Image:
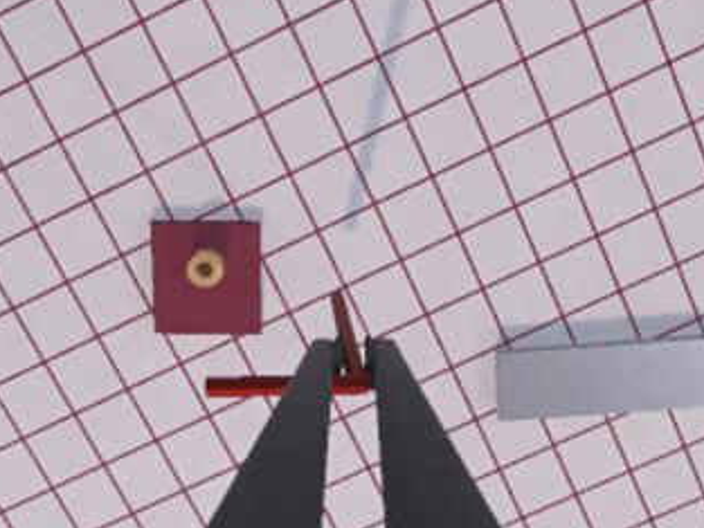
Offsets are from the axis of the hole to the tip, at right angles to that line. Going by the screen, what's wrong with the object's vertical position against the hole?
It's low
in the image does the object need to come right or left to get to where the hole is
left
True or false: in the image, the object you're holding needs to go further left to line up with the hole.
True
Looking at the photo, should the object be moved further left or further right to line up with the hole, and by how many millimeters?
Further left, 31 mm
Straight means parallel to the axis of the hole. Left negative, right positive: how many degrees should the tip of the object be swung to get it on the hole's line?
3°
